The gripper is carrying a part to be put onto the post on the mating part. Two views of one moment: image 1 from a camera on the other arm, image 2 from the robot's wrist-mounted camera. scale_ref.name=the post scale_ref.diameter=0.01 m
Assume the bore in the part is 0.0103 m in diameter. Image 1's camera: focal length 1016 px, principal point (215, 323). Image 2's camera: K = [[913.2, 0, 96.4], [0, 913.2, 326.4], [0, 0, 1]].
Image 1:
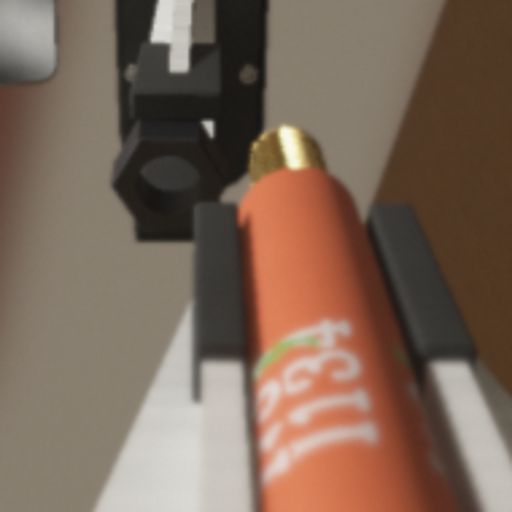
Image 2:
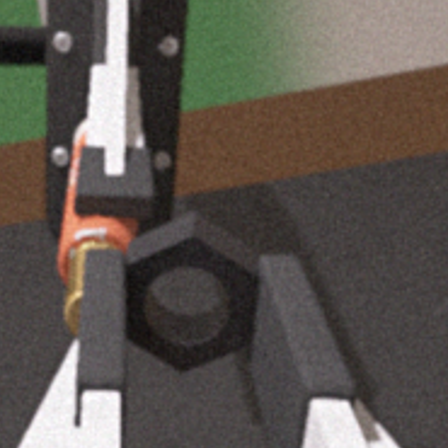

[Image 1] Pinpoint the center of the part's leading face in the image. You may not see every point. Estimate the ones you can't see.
(169, 186)
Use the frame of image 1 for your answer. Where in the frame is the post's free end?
(286, 161)
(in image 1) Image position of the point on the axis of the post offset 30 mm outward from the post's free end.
(273, 94)
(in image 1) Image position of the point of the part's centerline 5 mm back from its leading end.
(170, 172)
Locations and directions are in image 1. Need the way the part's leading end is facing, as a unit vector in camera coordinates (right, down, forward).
[0.01, 0.57, -0.82]
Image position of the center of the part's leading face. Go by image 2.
(189, 279)
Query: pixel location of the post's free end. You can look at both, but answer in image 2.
(95, 316)
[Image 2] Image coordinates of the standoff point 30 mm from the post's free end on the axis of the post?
(90, 421)
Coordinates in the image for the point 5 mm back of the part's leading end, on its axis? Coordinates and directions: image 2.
(187, 295)
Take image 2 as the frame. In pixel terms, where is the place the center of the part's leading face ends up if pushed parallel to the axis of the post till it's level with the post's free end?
(179, 222)
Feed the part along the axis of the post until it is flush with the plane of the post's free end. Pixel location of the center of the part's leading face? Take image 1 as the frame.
(164, 242)
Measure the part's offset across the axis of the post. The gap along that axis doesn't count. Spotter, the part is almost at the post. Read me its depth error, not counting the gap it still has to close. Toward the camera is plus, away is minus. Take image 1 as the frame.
-11 mm
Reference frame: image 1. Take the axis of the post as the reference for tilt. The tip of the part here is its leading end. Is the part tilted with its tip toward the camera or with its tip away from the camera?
It's tilted 6° with its tip away from the camera.
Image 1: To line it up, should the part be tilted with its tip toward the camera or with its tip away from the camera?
Tilt it 6° with its tip toward the camera.
